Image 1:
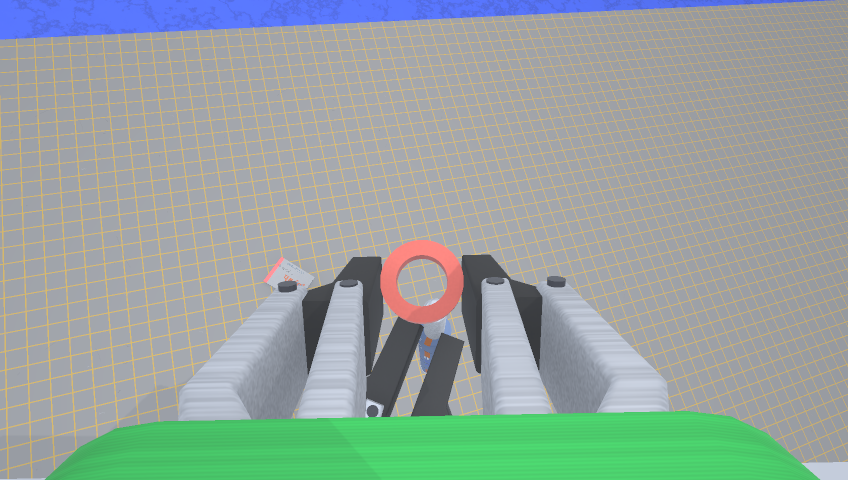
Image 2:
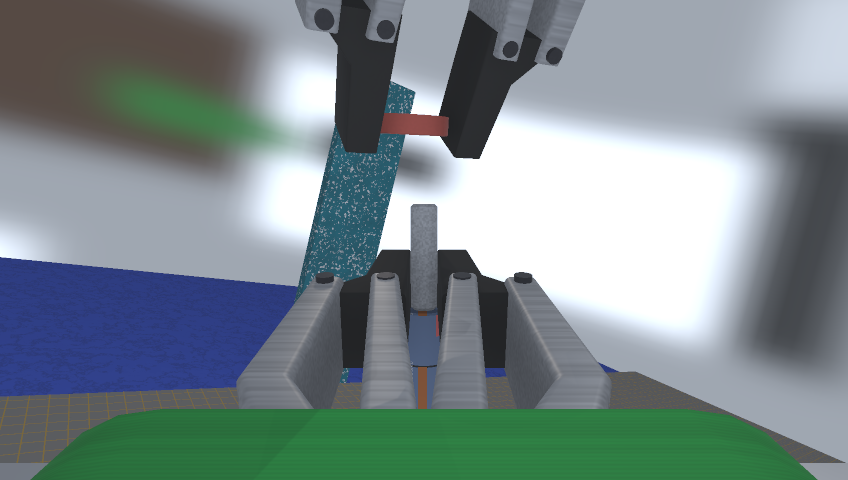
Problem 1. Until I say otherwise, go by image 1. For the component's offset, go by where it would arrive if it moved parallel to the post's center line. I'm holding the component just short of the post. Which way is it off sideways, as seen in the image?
Left.

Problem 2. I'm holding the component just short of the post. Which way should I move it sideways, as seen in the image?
Right.

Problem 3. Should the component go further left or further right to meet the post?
right

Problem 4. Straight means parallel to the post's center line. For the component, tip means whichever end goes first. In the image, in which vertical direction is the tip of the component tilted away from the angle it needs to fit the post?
Up

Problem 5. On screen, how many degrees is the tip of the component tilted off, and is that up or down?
8.5°, up

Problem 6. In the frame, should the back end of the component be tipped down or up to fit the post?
up

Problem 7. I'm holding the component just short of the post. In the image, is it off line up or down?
up

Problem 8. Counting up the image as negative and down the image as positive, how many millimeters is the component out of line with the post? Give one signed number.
-2.9 mm

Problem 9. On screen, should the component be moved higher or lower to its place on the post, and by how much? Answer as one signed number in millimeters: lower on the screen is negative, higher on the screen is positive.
-2.9 mm
